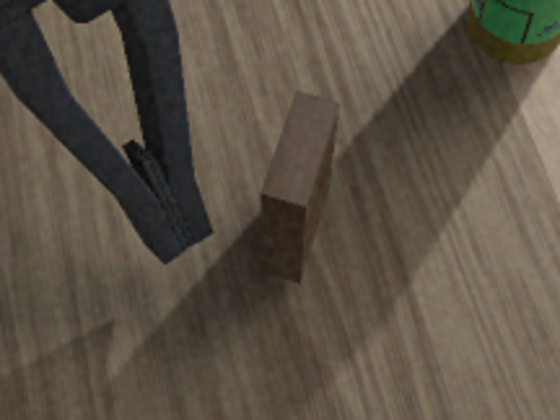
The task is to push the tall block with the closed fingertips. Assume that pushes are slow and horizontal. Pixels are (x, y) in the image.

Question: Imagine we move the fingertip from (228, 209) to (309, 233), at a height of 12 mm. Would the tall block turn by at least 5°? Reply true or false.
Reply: true
